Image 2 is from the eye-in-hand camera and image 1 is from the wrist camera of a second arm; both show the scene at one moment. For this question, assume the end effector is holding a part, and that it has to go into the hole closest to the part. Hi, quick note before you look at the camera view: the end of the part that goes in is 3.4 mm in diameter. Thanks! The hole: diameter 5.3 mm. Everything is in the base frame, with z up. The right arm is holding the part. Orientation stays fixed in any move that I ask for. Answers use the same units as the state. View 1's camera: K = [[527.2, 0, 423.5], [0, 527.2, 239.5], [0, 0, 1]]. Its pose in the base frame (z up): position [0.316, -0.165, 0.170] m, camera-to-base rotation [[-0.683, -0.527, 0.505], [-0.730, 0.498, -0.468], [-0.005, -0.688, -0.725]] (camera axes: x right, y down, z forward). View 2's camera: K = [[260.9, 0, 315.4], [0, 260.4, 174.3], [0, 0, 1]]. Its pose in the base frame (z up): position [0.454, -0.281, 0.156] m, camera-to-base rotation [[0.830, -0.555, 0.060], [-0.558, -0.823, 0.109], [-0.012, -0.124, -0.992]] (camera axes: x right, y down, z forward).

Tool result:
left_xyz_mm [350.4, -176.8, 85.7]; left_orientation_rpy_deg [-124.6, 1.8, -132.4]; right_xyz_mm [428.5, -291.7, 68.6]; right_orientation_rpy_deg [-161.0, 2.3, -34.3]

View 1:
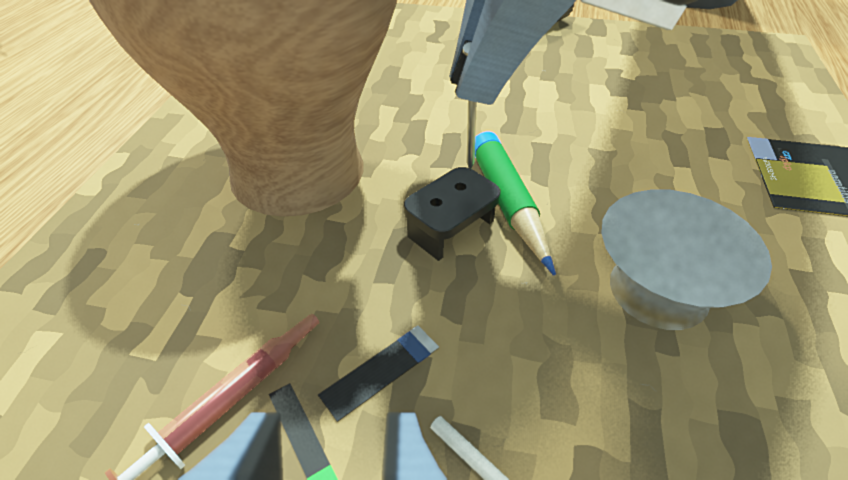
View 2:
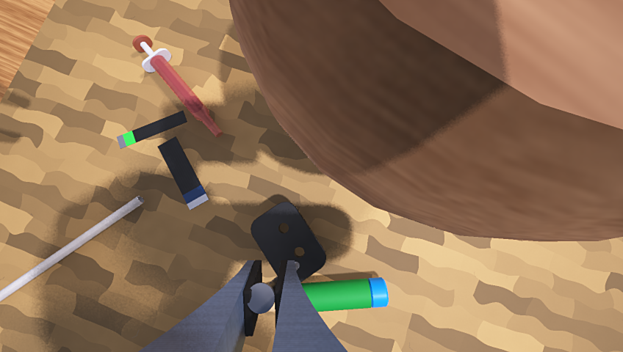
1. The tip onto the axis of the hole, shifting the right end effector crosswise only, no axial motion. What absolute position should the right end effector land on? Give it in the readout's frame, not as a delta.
[430.6, -288.6, 68.6]
